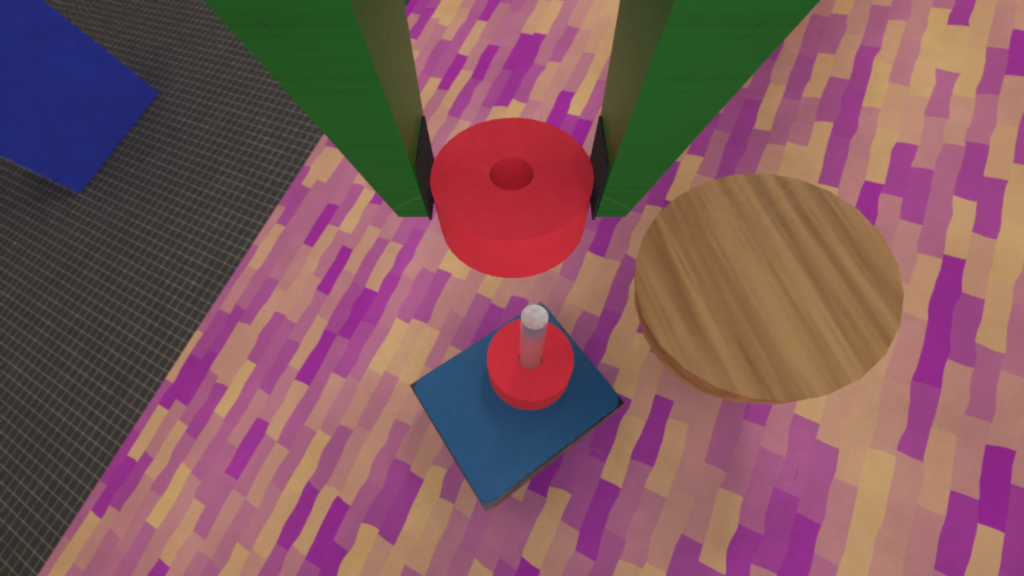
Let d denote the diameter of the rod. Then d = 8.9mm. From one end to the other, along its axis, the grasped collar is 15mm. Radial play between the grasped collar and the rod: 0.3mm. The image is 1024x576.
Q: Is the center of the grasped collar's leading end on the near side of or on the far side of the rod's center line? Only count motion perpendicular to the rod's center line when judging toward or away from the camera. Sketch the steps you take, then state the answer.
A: Leading end at (512, 216), rod at (534, 316)
Gap along the axis ≈ 44.5 mm
Pushed straight on, it lands at (512, 300)
Its miss has a component of 15.2 px to the far side
Scale that way ≈ 2.75 px/mm
Offset = 15.2 / 2.75 = 5.5 mm
=> Far side
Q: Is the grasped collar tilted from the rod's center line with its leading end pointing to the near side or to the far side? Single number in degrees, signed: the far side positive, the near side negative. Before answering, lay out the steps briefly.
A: If it were straight, the grasped collar would be seen about 38° from end-on
It's seen about 38° from end-on
Its rear end leans 38 - 38 = 0°
=> 0
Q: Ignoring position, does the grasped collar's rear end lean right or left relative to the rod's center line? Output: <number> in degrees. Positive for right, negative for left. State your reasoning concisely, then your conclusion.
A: Leading end at (512, 216)
10 mm back along its center line: (512, 188)
If it were straight, that would be at (512, 189)
The difference has a component of 0.9 px left
At about 4.49 px/mm, that's 0.9 / 4.49 = 0.2 mm
Its rear end leans asin(0.2 / 10) = 1° that way, so its leading end points right
=> -1
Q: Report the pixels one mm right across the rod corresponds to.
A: 3.1
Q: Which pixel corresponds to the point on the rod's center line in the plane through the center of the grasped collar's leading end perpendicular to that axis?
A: (543, 237)
